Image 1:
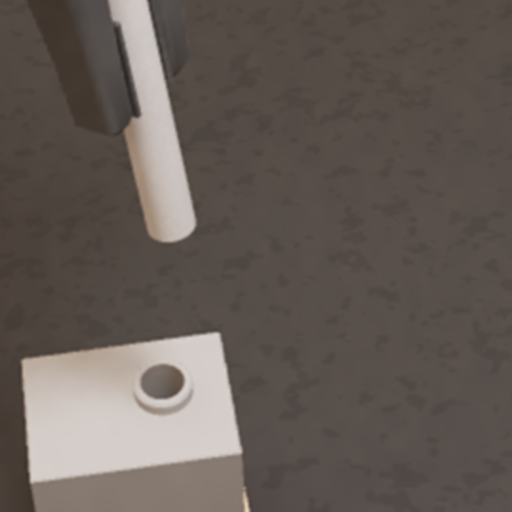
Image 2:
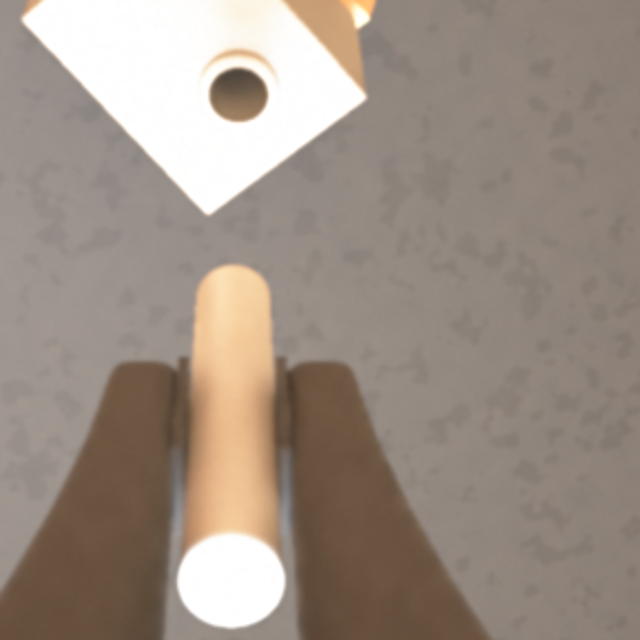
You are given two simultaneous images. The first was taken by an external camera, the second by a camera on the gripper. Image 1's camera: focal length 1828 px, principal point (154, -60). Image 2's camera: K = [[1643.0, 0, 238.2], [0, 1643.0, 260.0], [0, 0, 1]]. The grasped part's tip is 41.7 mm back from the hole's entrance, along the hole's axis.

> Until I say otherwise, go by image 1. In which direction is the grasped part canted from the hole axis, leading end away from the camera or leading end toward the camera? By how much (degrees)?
5.4 deg toward

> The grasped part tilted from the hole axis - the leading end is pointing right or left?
right

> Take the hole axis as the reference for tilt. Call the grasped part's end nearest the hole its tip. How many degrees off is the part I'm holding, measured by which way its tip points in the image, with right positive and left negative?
5.8°

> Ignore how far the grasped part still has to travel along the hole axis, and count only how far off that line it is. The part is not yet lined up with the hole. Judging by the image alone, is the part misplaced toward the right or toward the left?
Toward the right

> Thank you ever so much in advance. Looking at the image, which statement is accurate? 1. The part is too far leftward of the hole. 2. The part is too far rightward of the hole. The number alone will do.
2

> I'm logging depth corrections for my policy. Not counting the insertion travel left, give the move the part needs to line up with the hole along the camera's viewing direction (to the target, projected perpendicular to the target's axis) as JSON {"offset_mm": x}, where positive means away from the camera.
{"offset_mm": 3}

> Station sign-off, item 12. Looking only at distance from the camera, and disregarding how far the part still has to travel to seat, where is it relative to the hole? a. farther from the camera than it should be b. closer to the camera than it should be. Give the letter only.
b

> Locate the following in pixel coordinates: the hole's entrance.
(162, 381)

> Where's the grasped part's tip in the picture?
(171, 225)

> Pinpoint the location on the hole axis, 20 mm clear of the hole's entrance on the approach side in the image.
(154, 304)

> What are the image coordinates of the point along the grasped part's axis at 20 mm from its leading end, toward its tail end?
(149, 127)

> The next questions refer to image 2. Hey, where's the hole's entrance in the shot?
(238, 95)

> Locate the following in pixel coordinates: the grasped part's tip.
(233, 299)

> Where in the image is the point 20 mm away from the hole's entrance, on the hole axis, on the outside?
(236, 165)

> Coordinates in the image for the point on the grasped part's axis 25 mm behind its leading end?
(232, 405)

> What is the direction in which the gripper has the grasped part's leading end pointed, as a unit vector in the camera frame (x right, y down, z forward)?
[0.00, -0.37, 0.93]

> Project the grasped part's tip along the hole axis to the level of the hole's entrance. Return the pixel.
(238, 132)

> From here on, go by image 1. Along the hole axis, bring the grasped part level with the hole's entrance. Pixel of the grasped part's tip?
(187, 393)
